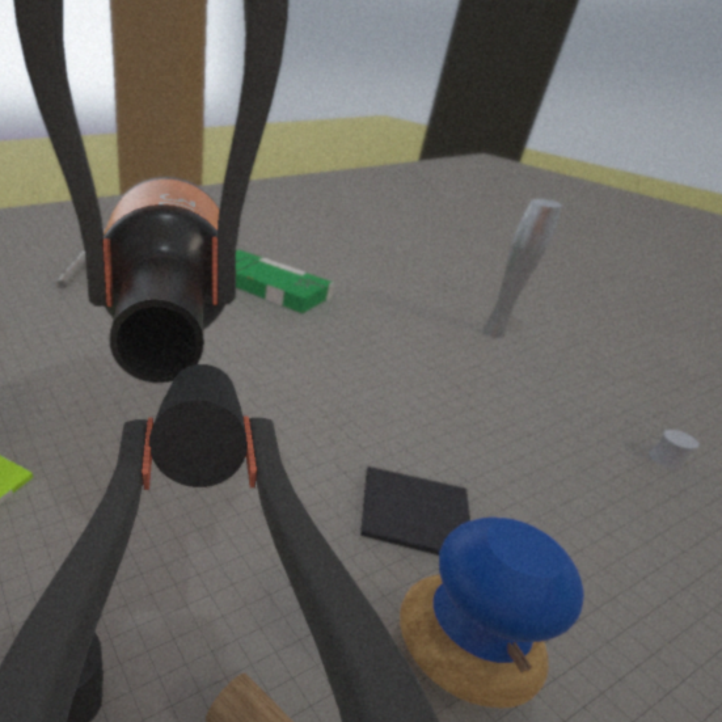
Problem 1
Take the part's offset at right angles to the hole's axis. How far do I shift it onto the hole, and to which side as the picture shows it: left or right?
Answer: 14.1 mm to the left

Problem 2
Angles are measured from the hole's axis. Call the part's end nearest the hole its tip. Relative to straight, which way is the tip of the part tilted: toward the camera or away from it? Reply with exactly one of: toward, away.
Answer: away

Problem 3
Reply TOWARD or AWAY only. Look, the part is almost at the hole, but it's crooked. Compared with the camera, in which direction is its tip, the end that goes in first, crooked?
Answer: AWAY

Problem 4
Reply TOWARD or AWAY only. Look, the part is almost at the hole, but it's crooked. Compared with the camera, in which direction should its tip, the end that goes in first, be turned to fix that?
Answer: TOWARD

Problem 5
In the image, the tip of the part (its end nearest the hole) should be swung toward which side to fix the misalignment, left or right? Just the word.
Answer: left

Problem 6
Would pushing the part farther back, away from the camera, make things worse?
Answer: Yes

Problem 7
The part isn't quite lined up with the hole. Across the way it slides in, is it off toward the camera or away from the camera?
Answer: away

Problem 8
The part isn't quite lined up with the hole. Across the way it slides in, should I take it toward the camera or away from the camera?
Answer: toward
